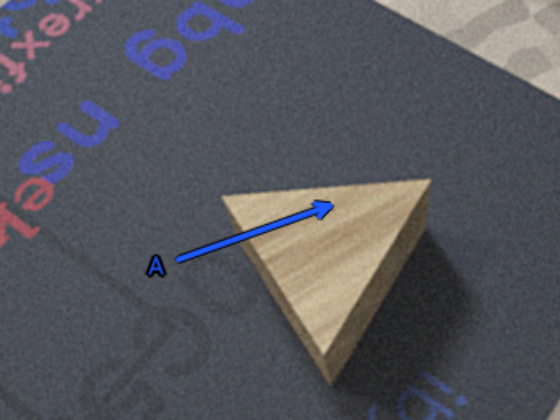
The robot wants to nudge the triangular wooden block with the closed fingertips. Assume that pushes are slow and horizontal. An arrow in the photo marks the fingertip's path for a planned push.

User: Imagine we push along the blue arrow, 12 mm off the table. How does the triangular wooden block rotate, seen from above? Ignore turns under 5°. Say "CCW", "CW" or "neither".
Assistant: CW
